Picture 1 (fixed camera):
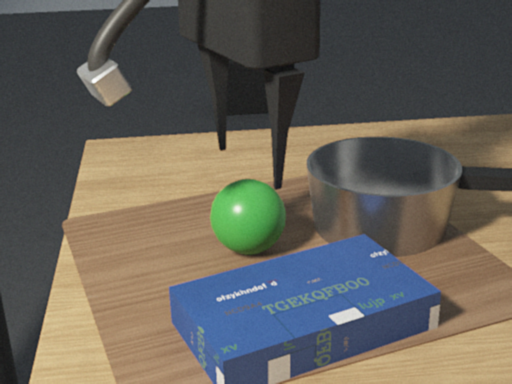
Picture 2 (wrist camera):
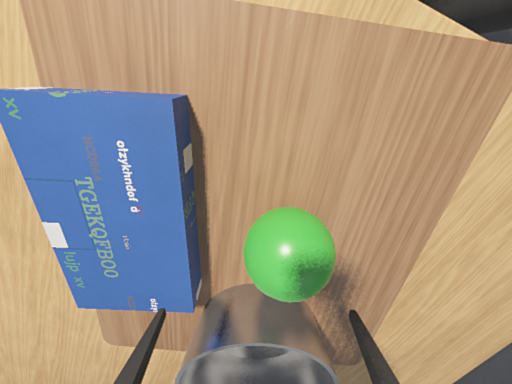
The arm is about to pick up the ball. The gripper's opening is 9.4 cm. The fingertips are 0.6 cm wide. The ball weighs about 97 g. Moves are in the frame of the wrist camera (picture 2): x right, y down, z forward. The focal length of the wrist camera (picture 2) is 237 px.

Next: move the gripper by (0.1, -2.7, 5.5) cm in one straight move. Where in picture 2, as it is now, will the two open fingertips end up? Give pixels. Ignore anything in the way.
(194, 237) and (320, 238)

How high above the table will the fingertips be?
3.0 cm

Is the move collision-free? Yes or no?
No

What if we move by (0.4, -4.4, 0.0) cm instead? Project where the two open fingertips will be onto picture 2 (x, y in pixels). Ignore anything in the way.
(174, 226) and (357, 227)

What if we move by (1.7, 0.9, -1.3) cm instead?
(193, 344) and (398, 346)

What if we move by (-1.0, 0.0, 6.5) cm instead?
(184, 269) and (303, 270)

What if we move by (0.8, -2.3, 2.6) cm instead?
(195, 253) and (346, 253)

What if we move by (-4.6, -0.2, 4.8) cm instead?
(126, 274) and (257, 275)

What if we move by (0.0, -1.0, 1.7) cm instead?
(176, 279) and (337, 280)

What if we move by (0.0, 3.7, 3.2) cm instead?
(184, 343) and (329, 344)

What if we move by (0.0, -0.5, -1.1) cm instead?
(156, 313) and (358, 314)
